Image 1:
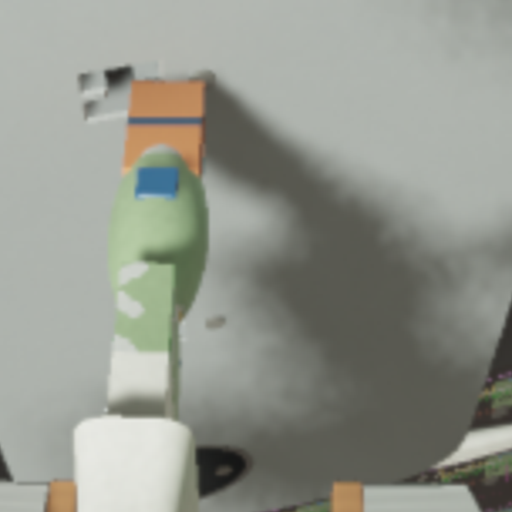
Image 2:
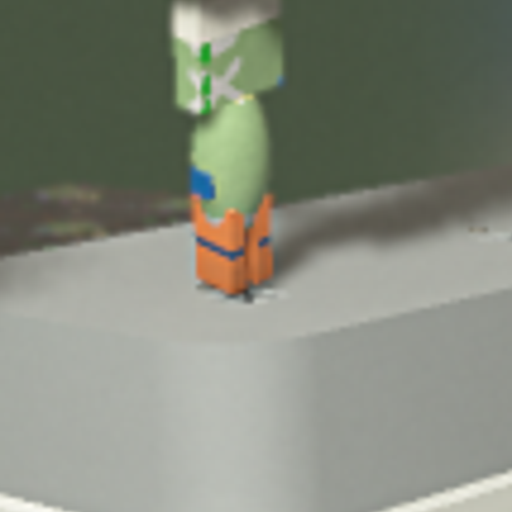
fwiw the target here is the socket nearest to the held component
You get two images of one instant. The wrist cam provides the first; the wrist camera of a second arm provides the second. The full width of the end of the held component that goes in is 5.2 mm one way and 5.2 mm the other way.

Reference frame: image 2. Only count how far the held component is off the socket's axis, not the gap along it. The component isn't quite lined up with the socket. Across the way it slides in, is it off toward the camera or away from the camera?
away

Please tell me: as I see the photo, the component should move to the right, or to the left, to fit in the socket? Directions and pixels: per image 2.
To the right

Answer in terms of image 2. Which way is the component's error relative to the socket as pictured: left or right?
Left

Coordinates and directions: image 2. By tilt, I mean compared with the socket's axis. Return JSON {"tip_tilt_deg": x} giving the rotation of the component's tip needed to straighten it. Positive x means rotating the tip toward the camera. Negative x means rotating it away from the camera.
{"tip_tilt_deg": 17.8}

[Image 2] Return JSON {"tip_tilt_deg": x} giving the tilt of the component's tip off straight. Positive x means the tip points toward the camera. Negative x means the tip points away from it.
{"tip_tilt_deg": -17.8}
